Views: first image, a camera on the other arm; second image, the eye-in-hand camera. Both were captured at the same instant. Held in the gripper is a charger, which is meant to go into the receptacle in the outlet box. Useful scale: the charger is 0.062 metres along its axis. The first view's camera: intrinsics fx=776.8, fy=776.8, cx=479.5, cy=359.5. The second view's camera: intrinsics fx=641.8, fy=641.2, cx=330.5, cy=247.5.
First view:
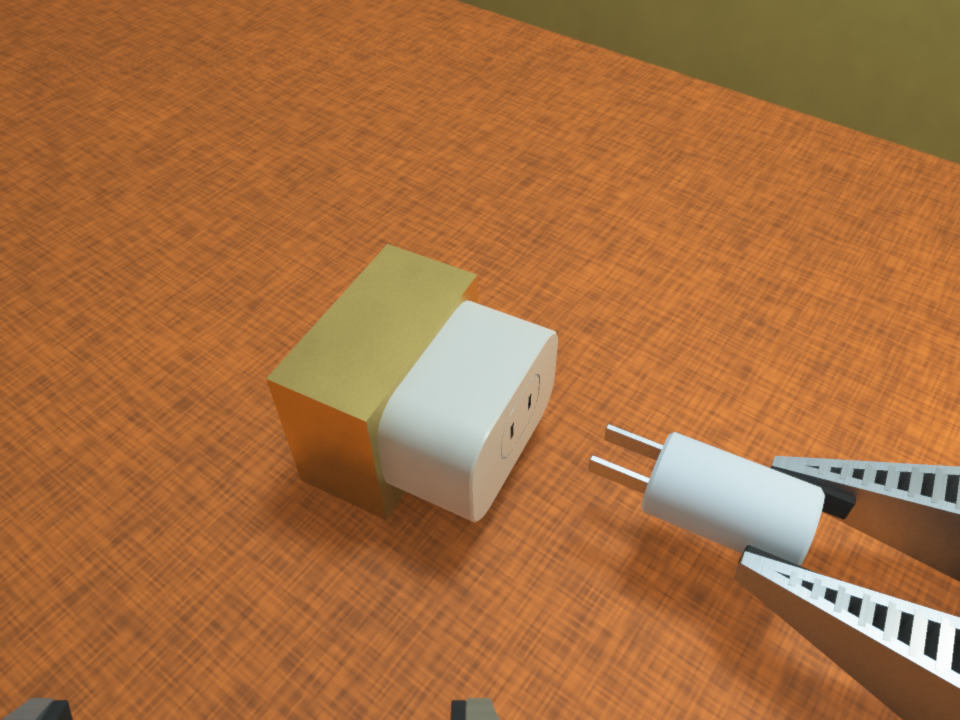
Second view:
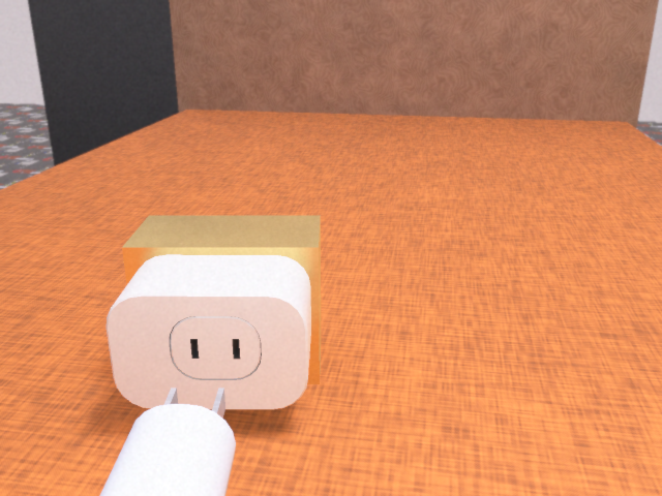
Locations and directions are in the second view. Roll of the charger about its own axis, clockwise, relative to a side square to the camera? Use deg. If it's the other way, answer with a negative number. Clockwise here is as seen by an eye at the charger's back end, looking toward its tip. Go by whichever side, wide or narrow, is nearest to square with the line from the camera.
-20.1

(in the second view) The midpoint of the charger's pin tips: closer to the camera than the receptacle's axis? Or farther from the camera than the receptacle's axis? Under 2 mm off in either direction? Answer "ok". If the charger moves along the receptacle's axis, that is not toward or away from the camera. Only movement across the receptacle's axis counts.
ok
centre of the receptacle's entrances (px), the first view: (520, 416)
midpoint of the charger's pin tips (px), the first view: (597, 447)
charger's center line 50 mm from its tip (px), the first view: (764, 514)
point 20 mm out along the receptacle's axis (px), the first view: (580, 440)
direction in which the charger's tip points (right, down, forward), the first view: [-0.89, -0.34, 0.31]
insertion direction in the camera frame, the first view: [-0.89, -0.34, 0.31]
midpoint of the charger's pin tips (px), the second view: (198, 397)
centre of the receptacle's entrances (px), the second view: (215, 348)
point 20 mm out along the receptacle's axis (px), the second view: (203, 385)
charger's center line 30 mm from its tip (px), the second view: (172, 474)
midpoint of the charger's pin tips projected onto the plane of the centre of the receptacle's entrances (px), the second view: (215, 348)
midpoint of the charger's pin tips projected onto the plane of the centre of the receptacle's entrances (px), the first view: (520, 416)
